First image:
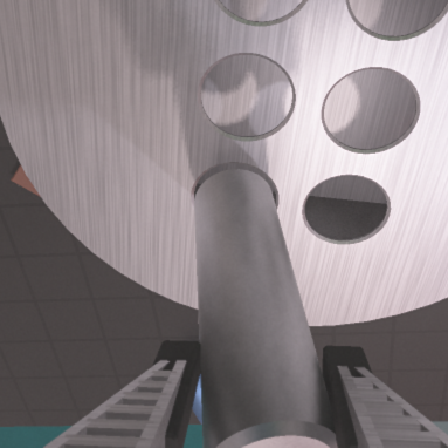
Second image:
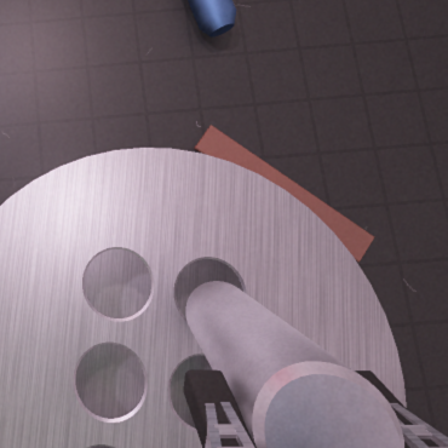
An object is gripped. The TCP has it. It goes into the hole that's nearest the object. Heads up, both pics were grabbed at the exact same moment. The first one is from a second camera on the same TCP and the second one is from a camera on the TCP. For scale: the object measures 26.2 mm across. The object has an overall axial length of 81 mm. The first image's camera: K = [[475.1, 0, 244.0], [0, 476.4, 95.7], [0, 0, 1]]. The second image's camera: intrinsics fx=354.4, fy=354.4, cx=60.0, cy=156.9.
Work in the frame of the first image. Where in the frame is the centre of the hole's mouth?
(234, 199)
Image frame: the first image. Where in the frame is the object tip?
(233, 199)
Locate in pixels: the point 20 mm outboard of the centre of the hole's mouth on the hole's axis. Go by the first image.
(231, 238)
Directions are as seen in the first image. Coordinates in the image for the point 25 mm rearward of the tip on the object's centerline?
(241, 253)
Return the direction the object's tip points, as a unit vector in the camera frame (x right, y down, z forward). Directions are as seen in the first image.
[-0.12, -0.43, 0.89]
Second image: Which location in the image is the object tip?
(218, 313)
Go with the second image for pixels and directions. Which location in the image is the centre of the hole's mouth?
(210, 294)
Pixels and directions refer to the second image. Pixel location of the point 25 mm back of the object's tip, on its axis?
(237, 334)
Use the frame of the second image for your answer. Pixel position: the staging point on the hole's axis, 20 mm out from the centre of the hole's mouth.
(231, 306)
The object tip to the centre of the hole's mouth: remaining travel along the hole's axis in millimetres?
7 mm
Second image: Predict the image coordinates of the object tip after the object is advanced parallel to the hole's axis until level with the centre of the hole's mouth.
(211, 308)
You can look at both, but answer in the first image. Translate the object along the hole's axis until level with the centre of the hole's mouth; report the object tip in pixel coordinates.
(234, 185)
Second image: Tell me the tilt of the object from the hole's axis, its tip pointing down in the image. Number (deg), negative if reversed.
0
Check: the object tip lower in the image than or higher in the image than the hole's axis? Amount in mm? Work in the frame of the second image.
Lower, 6 mm
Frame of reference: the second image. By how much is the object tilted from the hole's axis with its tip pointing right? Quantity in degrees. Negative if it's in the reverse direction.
9
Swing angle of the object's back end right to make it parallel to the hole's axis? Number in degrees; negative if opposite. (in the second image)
9
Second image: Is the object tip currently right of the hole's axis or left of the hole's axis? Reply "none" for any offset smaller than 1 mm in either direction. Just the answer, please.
none
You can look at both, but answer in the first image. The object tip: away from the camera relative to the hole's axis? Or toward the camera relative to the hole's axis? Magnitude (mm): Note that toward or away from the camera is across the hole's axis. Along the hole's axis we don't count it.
Toward, 6 mm
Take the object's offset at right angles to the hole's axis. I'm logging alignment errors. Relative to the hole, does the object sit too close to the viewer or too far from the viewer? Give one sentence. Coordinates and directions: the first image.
It sits too close to the viewer.
